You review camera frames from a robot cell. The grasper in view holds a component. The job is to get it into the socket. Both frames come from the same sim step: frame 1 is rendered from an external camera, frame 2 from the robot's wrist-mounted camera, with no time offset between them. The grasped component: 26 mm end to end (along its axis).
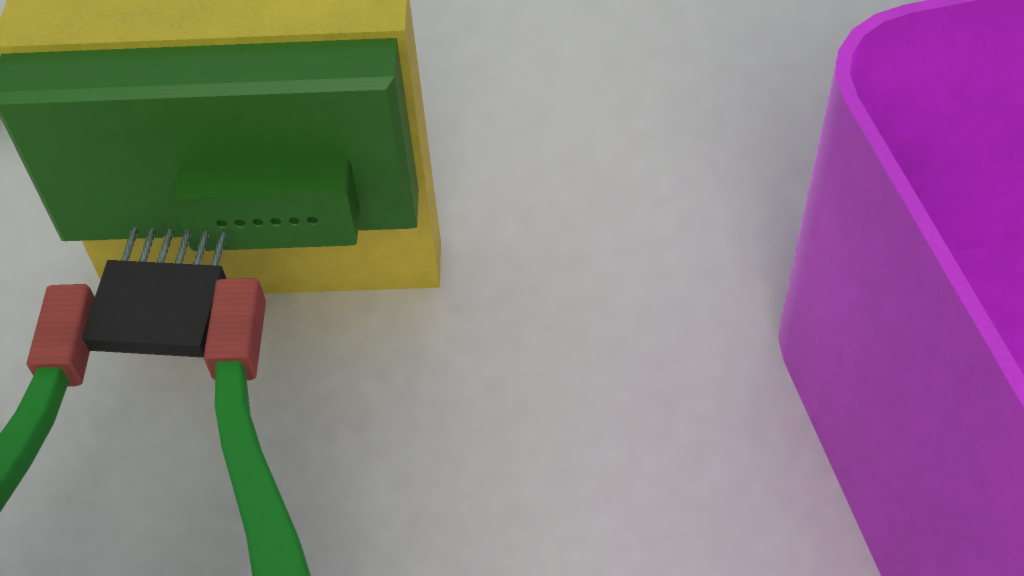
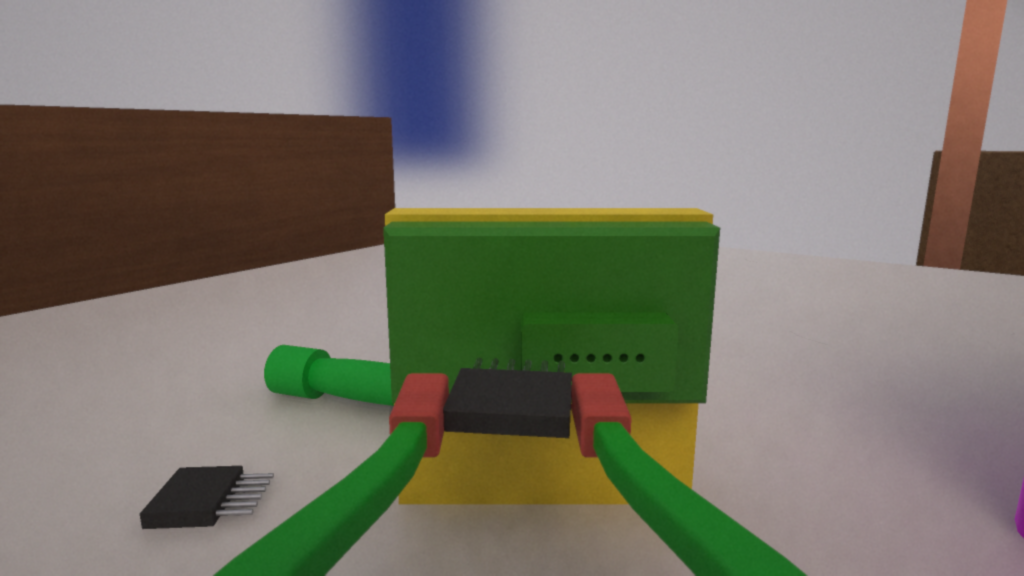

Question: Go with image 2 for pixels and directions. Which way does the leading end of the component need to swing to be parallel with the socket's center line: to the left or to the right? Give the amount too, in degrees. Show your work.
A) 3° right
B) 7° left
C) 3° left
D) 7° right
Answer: Leading end at (520, 362)
20 mm back along its center line: (509, 406)
If it were straight, that would be at (521, 400)
The difference has a component of 13.3 px to the left
At about 5.5 px/mm, that's 13.3 / 5.5 = 2.4 mm
Its tail end leans asin(2.4 / 20) = 7° that way, so its leading end points to the right
Final answer: B
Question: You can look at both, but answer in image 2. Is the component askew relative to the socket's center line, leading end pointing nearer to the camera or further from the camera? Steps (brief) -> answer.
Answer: Leading end at (520, 362)
20 mm back along its center line: (509, 406)
If it were straight, that would be at (521, 400)
The difference has a component of 3.9 px further from the camera
At about 5.14 px/mm, that's 3.9 / 5.14 = 0.8 mm
Its tail end leans asin(0.8 / 20) = 2° that way, so its leading end points nearer to the camera
Final answer: Nearer
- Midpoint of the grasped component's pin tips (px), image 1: (179, 231)
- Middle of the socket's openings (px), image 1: (266, 222)
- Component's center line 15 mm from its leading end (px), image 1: (159, 296)
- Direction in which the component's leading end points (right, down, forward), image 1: [0.09, -0.82, 0.56]
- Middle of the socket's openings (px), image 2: (599, 358)
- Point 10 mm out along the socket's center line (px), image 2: (606, 375)
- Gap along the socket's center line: 1.2 mm
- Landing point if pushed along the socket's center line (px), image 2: (520, 360)
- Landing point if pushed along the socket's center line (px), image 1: (180, 227)
